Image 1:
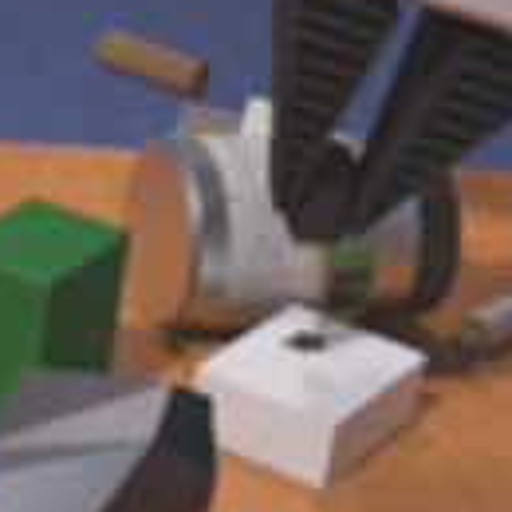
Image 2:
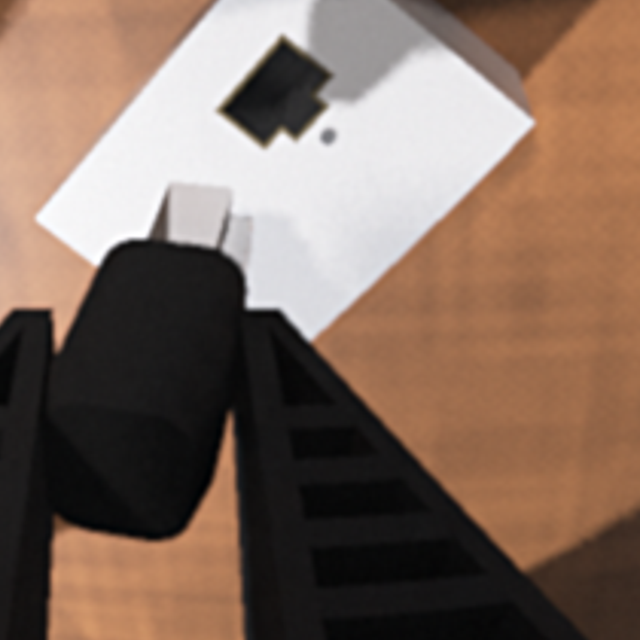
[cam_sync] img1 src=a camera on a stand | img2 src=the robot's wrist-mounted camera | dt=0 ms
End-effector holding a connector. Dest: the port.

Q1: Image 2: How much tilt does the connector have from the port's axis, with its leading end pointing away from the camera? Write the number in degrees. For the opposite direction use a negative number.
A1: -2

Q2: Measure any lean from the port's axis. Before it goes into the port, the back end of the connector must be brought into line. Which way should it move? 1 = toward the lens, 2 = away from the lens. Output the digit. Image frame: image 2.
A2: 1

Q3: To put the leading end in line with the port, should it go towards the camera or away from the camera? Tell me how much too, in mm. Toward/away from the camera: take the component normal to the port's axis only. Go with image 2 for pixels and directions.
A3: 9.3 mm towards

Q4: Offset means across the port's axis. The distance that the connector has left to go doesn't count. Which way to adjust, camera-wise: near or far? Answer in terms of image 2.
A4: Near.

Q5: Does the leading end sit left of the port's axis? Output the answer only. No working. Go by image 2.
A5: yes

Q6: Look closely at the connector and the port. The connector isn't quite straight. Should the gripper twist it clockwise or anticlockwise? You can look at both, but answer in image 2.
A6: clockwise

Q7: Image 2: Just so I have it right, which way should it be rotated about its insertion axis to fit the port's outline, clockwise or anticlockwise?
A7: Clockwise
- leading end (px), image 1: [301, 284]
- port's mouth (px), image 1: [303, 341]
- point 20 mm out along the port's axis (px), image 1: [316, 271]
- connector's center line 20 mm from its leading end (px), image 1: [315, 212]
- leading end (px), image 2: [200, 230]
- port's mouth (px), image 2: [273, 93]
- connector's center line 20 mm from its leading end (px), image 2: [162, 344]
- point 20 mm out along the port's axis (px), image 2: [253, 164]
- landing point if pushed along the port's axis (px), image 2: [226, 153]
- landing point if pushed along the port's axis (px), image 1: [288, 354]
